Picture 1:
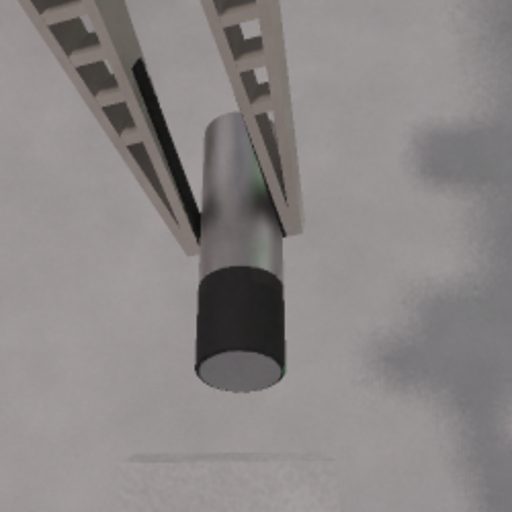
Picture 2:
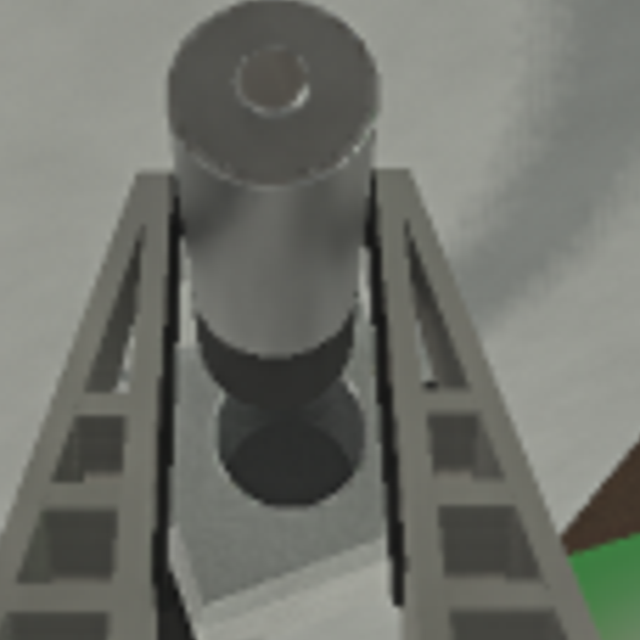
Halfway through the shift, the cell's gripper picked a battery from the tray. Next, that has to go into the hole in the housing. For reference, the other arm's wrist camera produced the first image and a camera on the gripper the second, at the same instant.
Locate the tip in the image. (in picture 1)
(240, 372)
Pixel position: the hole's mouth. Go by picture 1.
(240, 486)
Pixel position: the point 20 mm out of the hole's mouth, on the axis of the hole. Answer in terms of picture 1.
(238, 357)
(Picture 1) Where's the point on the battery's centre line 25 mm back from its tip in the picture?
(241, 243)
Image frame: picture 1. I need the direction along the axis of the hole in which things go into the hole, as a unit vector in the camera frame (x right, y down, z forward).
[0.01, 0.81, -0.59]
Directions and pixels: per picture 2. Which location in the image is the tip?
(275, 335)
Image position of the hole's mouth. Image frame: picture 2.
(290, 431)
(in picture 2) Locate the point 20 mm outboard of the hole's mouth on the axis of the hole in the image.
(290, 384)
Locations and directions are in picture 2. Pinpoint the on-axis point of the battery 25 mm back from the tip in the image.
(274, 232)
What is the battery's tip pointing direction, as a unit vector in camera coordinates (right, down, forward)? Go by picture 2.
[0.02, 0.47, 0.88]
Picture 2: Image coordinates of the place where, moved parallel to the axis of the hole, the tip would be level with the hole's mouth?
(276, 386)
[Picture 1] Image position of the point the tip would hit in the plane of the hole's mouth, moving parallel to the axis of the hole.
(242, 497)
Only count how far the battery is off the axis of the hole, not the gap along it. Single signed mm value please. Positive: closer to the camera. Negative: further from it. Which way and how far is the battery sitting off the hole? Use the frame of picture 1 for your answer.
-5
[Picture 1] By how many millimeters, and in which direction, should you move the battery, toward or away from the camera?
5 mm toward the camera
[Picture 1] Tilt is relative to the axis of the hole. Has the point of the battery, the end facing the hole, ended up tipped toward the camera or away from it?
Toward the camera
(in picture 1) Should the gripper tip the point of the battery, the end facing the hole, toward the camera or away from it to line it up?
Away from it
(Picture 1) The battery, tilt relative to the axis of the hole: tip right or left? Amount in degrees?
1° left
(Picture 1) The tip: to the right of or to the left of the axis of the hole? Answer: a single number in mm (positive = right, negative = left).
0
